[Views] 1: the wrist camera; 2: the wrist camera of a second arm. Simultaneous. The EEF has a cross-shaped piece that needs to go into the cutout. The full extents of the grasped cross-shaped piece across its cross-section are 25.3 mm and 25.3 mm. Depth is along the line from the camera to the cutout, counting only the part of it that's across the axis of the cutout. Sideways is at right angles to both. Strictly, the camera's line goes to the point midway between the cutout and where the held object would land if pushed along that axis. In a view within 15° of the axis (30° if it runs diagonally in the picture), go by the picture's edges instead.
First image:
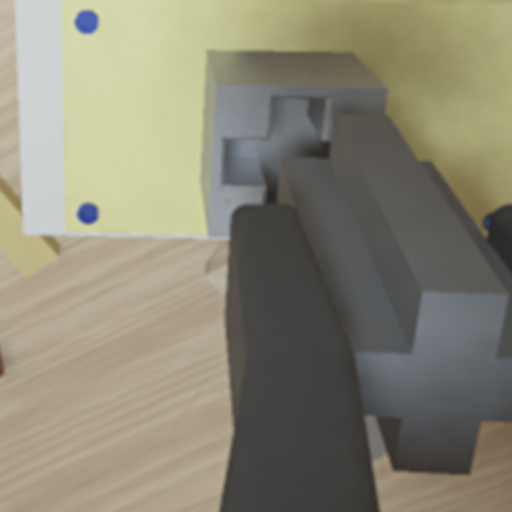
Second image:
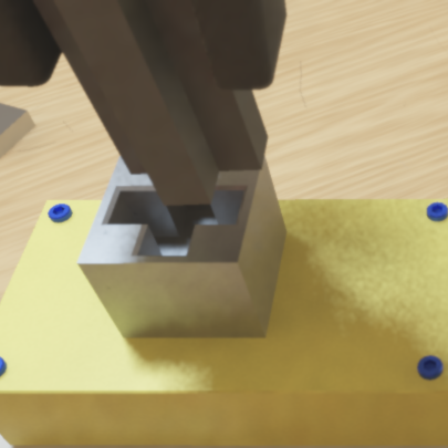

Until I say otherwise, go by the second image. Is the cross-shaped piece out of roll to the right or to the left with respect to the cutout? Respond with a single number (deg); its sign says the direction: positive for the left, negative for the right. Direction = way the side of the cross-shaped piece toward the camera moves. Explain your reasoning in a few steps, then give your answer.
Across its tip, its midline runs from (136, 158) to (265, 153)
Matched to the cutout, that would run from (136, 157) to (265, 153)
So it's rolled about 1° to the right
Answer: -1

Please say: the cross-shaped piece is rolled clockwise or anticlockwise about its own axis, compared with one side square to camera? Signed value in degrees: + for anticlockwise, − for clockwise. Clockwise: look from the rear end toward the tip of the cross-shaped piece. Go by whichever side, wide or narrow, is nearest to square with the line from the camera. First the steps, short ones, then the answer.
Across its tip, its midline runs from (136, 158) to (265, 153)
Square to the camera, that would run from (136, 179) to (262, 132)
So it's rolled about 27° clockwise
Answer: -27

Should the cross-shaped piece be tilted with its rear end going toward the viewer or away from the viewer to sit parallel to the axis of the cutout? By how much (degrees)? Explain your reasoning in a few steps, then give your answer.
Tip at (200, 155)
30 mm back along its center line: (141, 23)
If it were straight, that would be at (149, 18)
The difference has a component of 2.4 px toward the viewer
At about 3.43 px/mm, that's 2.4 / 3.43 = 0.7 mm
Its rear end leans asin(0.7 / 30) = 1° that way, so its tip points away from the viewer
Answer: away, 1°

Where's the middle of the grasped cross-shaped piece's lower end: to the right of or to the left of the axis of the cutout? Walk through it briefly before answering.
Tip at (200, 155), cutout at (175, 204)
Gap along the axis ≈ 11.4 mm
Pushed straight in, it lands at (216, 197)
Its miss has a component of 40.1 px to the right
Scale that way ≈ 5.09 px/mm
Offset = 40.1 / 5.09 = 7.9 mm
Answer: right

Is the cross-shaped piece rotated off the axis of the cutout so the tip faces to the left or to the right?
right

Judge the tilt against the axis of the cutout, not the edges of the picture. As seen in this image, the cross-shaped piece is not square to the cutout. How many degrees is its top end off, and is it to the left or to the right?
3 degrees, to the left
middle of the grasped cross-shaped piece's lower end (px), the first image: (353, 182)
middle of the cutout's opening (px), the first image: (294, 165)
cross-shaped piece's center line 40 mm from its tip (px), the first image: (421, 331)
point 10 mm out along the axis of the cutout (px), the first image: (305, 188)
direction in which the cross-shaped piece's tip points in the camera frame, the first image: [0.07, -0.36, 0.93]
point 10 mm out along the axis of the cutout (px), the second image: (160, 168)
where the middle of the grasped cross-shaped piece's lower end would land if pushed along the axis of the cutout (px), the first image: (337, 156)
